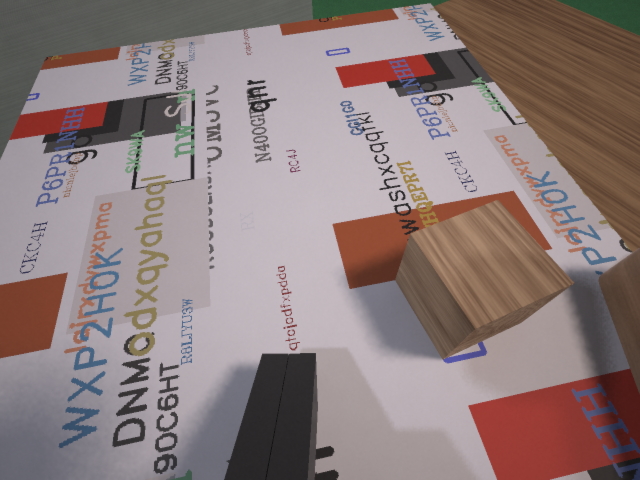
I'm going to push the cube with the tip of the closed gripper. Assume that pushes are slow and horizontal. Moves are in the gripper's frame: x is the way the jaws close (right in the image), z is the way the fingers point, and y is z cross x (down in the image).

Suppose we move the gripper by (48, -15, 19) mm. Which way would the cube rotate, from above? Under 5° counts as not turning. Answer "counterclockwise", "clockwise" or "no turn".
no turn

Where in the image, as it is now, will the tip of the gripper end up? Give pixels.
(437, 303)

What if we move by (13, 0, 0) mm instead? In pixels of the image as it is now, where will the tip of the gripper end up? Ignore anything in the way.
(334, 380)

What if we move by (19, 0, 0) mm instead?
(353, 379)

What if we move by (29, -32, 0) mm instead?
(392, 281)

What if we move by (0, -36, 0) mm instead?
(283, 268)
